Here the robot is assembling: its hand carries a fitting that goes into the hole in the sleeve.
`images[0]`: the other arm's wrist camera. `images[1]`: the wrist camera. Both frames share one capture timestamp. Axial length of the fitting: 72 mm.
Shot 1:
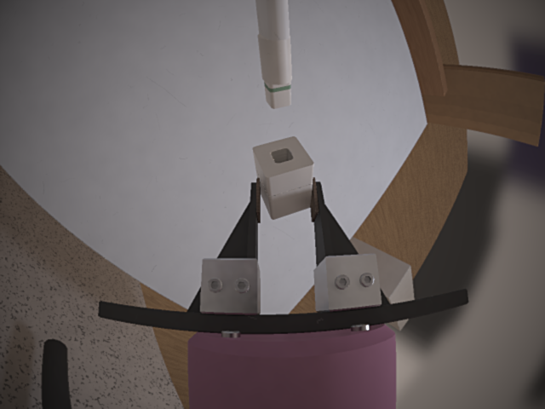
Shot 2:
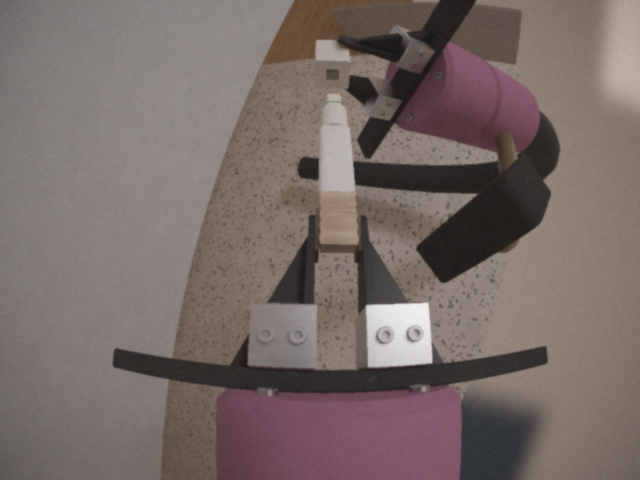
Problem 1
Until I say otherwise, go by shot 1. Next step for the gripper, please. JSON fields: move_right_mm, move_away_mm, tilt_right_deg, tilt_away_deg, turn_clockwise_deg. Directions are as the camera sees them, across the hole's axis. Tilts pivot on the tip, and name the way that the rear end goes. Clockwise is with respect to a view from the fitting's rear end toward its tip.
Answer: {"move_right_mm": 0.0, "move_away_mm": 0.0, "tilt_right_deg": 0, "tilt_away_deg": 0, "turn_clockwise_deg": 0}
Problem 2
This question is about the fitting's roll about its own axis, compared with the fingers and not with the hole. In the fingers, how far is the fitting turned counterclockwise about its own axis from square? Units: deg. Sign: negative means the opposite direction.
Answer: 0
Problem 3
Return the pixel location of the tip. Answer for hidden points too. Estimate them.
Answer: (278, 102)
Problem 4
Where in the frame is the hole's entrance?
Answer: (281, 155)
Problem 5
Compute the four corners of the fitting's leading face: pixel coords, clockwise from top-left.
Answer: (265, 100), (284, 96), (292, 105), (272, 109)
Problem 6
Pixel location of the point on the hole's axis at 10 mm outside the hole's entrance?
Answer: (280, 131)
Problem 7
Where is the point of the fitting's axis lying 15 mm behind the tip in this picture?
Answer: (275, 54)
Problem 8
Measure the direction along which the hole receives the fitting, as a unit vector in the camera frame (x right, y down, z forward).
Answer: [0.08, 0.61, 0.79]
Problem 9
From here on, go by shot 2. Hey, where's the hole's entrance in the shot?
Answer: (332, 75)
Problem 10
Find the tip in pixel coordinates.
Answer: (333, 99)
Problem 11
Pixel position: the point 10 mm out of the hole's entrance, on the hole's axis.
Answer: (332, 86)
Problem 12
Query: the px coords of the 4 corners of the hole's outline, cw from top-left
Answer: (325, 69), (339, 69), (338, 80), (325, 80)
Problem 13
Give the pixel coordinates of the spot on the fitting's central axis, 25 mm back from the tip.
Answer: (334, 137)
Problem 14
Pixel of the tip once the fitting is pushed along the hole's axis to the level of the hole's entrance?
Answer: (332, 75)
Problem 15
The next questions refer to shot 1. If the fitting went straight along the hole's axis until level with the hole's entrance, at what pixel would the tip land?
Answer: (281, 155)
